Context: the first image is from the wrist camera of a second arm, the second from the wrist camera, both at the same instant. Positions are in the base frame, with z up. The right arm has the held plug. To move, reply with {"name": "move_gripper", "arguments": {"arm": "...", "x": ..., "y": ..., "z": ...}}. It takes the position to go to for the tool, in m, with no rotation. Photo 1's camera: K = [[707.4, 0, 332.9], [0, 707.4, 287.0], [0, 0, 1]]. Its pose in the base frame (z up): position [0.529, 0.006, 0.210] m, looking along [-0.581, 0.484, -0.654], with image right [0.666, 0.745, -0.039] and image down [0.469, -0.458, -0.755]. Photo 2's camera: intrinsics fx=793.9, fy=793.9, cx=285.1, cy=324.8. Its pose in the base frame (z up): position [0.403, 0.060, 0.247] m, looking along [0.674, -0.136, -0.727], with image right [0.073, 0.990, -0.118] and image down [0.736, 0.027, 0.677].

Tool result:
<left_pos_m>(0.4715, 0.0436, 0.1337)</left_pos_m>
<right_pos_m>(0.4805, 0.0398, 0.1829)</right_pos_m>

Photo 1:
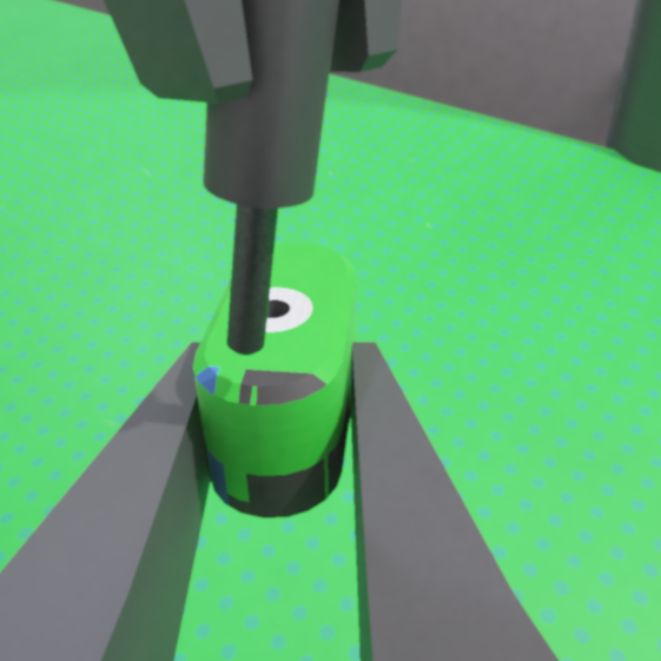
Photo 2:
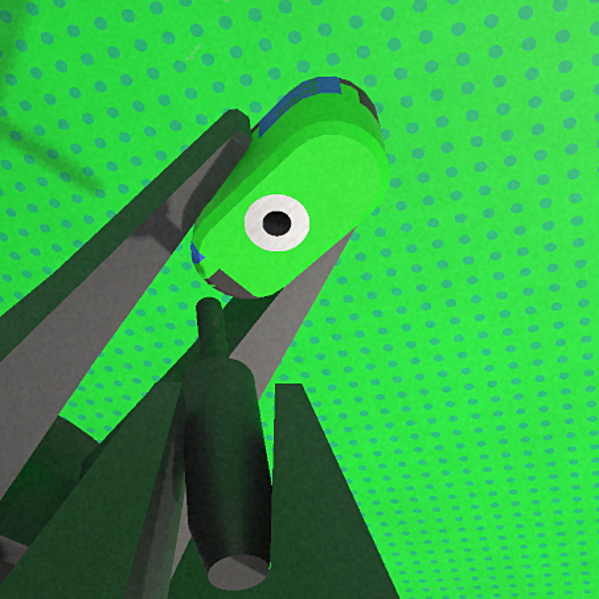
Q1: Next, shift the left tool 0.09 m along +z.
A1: {"name": "move_gripper", "arguments": {"arm": "left", "x": 0.4715, "y": 0.0436, "z": 0.2237}}
